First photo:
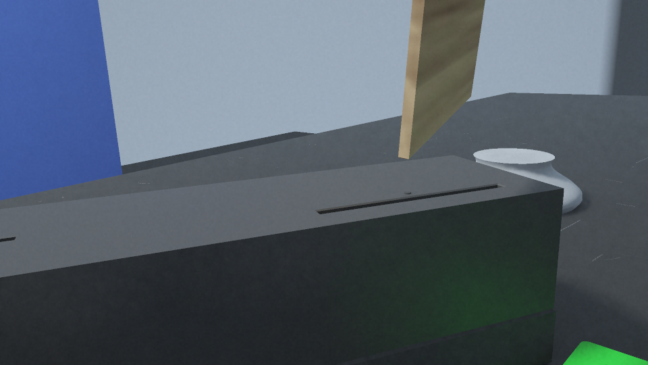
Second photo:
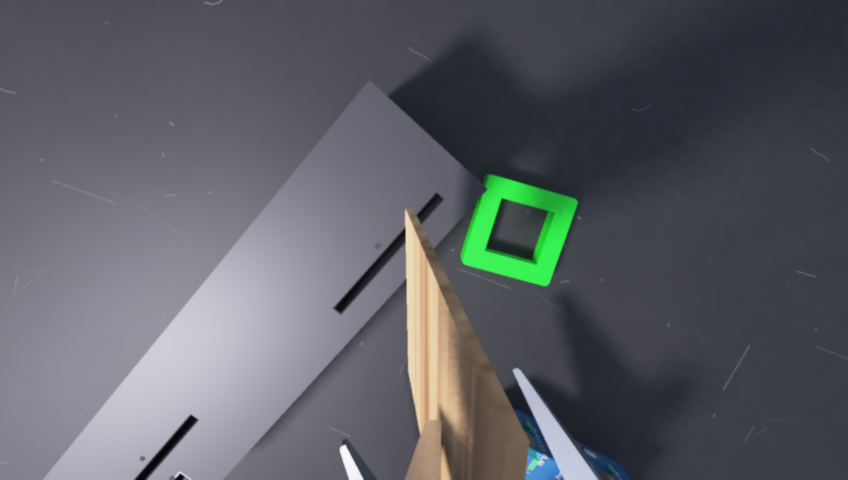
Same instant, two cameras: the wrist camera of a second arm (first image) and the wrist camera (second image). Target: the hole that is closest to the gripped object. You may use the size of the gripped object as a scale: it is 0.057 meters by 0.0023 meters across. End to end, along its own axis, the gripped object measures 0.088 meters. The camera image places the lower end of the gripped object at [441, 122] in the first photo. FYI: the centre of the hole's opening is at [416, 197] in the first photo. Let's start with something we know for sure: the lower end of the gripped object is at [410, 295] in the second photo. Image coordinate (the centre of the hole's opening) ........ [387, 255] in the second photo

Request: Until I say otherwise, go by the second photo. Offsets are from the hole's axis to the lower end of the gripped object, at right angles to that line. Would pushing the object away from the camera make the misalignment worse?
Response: Yes

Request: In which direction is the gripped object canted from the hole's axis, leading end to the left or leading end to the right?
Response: Left

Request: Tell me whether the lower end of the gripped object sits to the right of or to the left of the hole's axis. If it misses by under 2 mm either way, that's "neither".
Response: Right

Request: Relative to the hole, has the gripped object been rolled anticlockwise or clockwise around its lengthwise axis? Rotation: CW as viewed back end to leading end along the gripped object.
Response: Anticlockwise

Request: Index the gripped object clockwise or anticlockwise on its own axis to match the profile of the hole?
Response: Clockwise

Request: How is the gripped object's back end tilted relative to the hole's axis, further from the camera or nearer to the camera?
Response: Further
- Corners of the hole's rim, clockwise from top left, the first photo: [316, 210], [497, 183], [504, 186], [320, 213]
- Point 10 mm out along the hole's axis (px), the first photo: [416, 162]
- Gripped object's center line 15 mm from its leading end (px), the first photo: [448, 61]
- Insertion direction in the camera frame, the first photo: [0.04, 0.97, 0.25]
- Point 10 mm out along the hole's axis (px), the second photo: [385, 262]
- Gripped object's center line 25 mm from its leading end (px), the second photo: [422, 338]
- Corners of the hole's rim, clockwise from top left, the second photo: [437, 192], [443, 198], [340, 313], [334, 308]
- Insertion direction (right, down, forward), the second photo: [-0.02, -0.21, 0.98]
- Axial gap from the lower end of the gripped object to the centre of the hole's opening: 22.5 mm
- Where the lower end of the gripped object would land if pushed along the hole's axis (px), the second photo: [411, 274]
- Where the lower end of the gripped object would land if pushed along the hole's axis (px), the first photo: [439, 208]

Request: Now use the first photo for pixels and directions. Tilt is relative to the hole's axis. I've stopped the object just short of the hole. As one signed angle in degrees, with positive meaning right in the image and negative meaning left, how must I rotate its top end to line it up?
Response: -5°
